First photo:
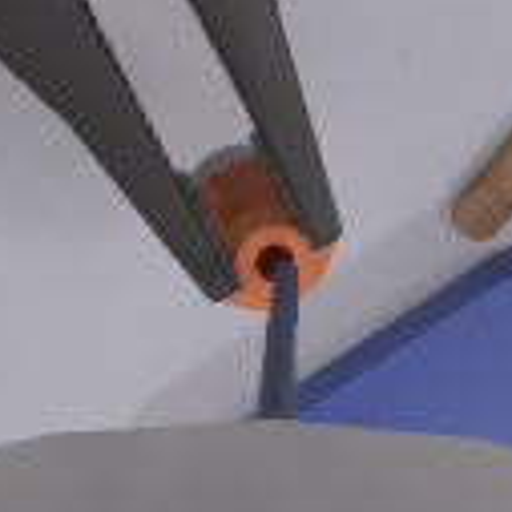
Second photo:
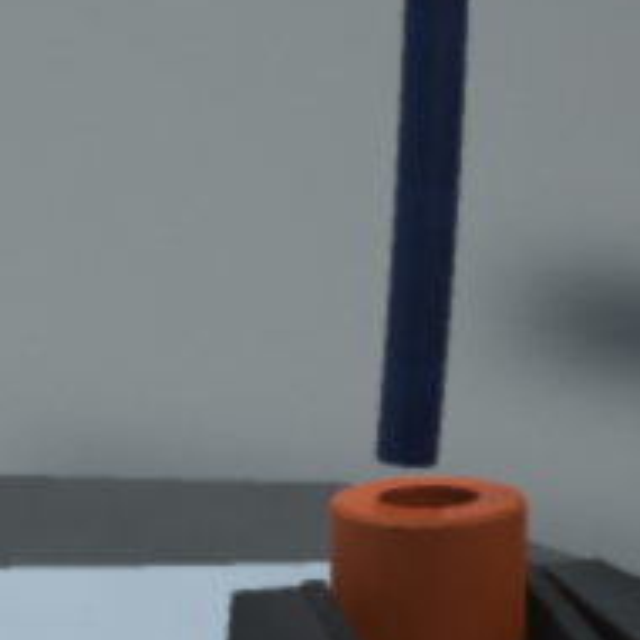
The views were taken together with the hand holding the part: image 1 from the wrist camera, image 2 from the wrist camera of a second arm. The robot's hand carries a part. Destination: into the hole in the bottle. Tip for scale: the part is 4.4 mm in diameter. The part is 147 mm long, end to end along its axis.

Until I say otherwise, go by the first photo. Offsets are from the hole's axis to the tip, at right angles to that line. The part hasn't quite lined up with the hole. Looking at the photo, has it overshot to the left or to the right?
It has overshot to the right.
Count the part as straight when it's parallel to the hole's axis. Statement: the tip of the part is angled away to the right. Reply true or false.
true
